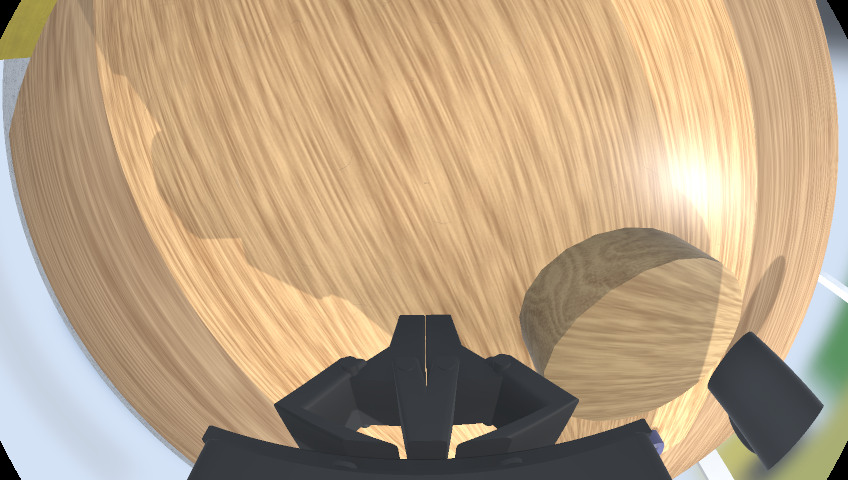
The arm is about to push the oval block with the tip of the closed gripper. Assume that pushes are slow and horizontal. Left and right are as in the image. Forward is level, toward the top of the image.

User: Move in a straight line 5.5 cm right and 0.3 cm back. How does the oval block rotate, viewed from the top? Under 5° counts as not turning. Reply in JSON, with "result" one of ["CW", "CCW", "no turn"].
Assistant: {"result": "no turn"}

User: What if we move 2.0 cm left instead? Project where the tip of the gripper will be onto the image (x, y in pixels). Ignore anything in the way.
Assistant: (369, 338)

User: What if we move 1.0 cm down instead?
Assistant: (425, 322)

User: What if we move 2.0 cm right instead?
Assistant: (481, 338)
